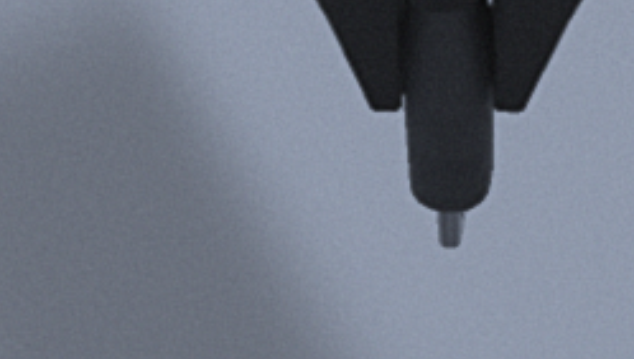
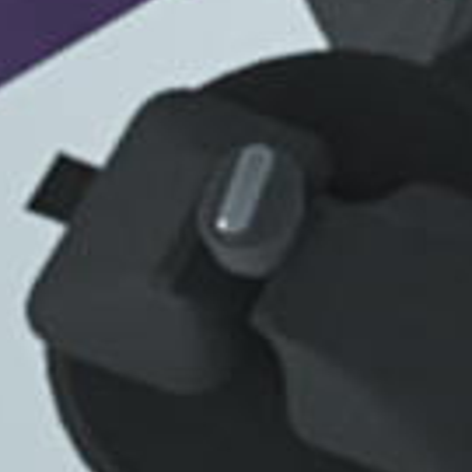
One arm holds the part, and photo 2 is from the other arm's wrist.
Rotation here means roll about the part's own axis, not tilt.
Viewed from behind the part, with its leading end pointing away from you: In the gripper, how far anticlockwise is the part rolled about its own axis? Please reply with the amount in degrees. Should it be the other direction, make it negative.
-9
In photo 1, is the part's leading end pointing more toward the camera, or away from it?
Away
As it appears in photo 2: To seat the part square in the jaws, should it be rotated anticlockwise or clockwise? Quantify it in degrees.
Clockwise, 9 degrees
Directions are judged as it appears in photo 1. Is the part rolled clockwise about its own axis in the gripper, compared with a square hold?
Yes
